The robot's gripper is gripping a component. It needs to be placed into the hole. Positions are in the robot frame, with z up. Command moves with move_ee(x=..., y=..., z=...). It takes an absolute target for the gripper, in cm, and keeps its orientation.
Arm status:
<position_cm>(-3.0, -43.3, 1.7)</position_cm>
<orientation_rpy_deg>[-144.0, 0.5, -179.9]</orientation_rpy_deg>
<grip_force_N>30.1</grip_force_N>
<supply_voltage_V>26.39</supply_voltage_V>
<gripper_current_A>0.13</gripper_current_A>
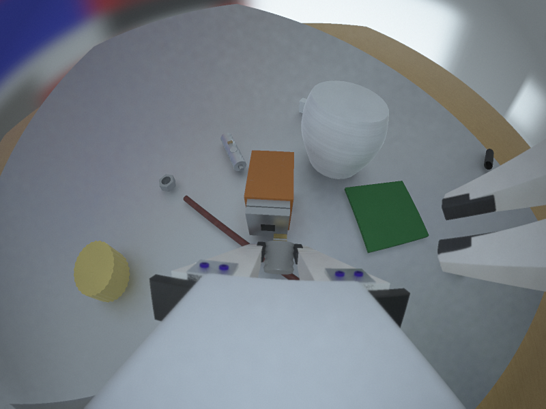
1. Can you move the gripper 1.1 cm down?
move_ee(x=-3.0, y=-43.3, z=0.6)
